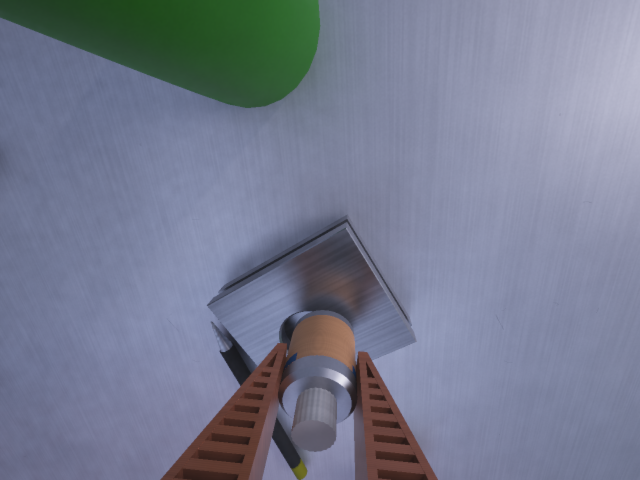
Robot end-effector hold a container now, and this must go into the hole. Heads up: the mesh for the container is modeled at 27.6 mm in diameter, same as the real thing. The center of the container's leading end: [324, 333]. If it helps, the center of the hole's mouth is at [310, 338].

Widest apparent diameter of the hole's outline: 61 px
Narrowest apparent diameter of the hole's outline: 49 px
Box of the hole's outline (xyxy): [280, 312, 340, 362]
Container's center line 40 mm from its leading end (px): [316, 408]
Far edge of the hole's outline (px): [306, 361]
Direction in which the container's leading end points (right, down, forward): [0.05, -0.37, 0.93]
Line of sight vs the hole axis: 39°
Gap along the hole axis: 2.9 mm
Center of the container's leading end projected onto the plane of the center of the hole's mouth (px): [324, 329]
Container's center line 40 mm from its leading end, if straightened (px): [312, 408]
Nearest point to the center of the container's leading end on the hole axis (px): [309, 342]
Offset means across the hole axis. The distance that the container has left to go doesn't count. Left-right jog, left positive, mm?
5.7 mm
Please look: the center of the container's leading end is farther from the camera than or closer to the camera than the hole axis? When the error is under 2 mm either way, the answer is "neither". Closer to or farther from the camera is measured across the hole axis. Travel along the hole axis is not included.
Closer
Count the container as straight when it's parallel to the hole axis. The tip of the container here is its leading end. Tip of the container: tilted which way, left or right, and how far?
2° to the left
